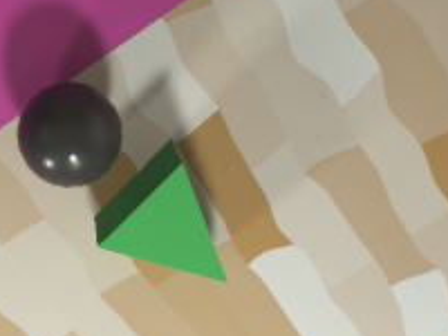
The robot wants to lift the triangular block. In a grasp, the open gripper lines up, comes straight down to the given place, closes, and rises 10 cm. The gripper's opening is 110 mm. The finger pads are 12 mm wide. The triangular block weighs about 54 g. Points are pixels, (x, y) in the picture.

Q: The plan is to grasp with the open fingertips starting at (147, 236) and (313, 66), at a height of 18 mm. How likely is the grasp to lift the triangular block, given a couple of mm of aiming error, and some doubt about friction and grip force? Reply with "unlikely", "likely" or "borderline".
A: unlikely
